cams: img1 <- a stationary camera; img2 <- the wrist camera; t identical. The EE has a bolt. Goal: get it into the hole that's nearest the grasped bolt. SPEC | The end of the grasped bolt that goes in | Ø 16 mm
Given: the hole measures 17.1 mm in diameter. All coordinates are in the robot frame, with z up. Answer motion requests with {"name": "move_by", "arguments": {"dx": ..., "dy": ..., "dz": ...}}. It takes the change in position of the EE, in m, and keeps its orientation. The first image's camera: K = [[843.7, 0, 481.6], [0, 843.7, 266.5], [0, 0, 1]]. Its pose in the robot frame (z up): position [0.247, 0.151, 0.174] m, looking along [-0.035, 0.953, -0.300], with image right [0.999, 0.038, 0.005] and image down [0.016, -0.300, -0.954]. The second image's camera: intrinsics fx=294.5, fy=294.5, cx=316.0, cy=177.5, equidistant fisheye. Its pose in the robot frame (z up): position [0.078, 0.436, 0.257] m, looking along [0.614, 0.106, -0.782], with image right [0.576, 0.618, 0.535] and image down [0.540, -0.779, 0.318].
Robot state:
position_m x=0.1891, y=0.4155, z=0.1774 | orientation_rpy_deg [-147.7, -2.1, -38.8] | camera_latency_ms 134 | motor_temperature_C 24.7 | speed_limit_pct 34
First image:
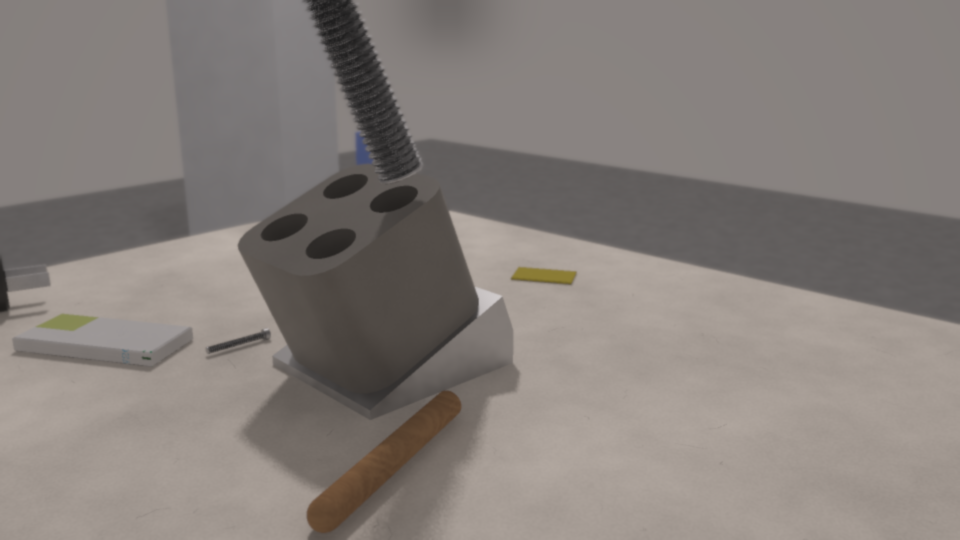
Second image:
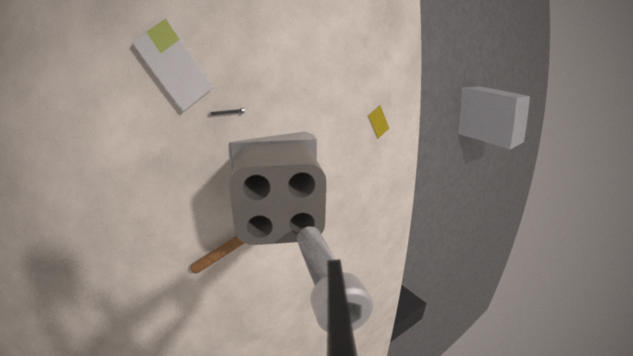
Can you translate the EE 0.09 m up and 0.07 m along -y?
{"name": "move_by", "arguments": {"dx": 0.0000, "dy": -0.0700, "dz": 0.0900}}

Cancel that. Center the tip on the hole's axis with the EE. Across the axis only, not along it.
{"name": "move_by", "arguments": {"dx": -0.0057, "dy": 0.0015, "dz": -0.0012}}
